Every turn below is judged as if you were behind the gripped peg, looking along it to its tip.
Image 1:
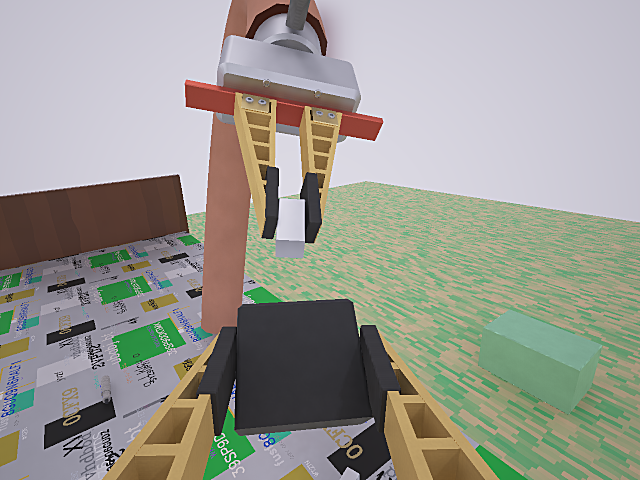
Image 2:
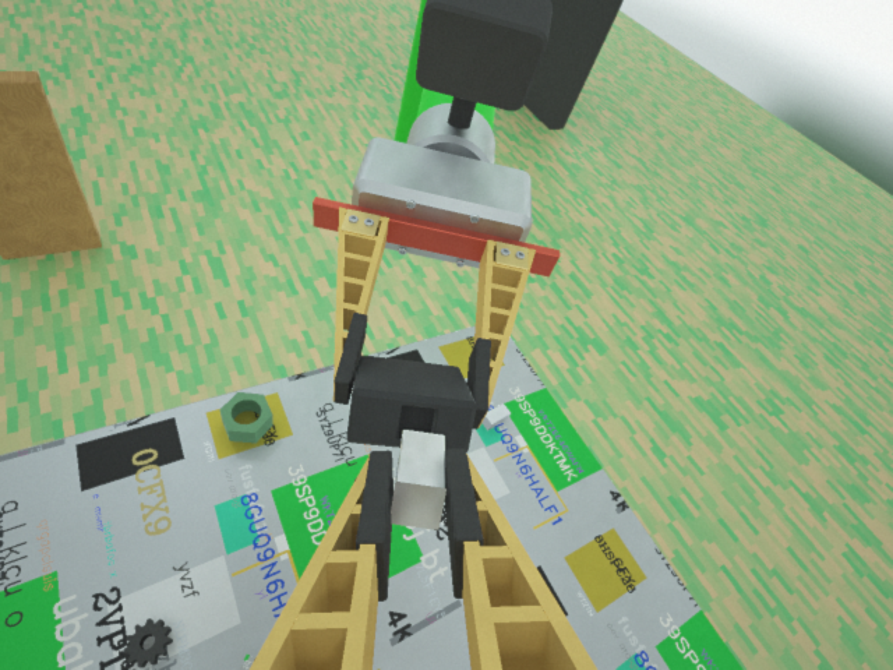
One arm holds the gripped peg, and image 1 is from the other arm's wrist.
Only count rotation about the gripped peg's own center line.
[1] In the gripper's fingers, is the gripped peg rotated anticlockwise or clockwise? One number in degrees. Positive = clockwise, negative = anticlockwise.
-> +9.0
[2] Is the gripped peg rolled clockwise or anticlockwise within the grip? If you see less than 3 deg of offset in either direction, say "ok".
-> clockwise
